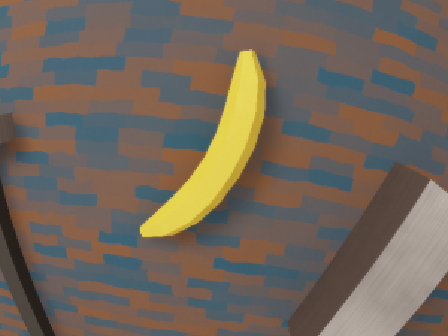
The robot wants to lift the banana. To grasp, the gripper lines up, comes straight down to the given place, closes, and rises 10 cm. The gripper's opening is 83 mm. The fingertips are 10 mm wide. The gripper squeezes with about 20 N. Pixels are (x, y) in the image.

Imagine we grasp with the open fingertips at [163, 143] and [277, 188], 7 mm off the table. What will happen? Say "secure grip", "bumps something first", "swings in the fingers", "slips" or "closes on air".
secure grip
